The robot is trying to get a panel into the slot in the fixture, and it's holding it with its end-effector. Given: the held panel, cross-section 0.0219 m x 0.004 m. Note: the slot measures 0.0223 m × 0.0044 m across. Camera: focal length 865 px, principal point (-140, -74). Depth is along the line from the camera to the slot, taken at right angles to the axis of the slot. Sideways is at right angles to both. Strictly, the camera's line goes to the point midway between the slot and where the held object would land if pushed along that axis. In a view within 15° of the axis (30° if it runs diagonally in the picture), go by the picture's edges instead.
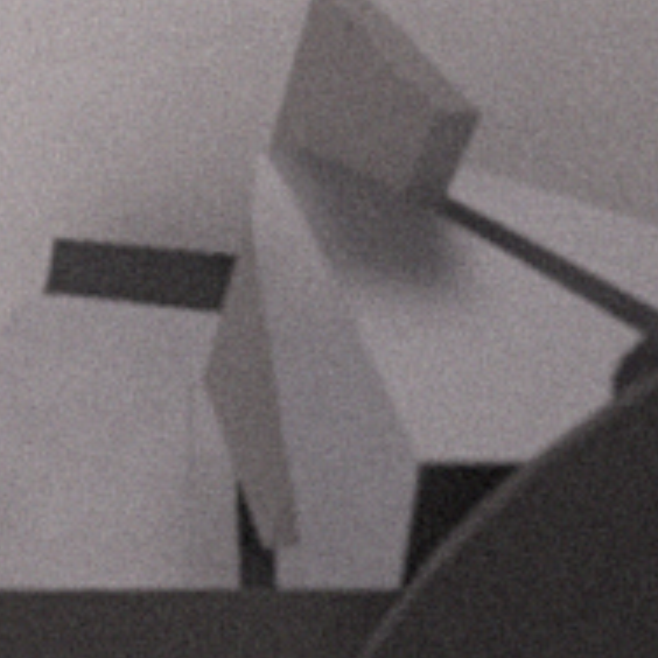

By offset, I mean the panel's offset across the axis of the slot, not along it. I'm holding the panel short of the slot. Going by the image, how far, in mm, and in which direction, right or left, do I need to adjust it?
0.9 mm, right

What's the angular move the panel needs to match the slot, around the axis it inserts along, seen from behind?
19 degrees clockwise

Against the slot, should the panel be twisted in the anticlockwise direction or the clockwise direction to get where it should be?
clockwise

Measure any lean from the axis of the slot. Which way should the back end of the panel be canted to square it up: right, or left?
It should be canted left.

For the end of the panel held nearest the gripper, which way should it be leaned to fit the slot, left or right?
left
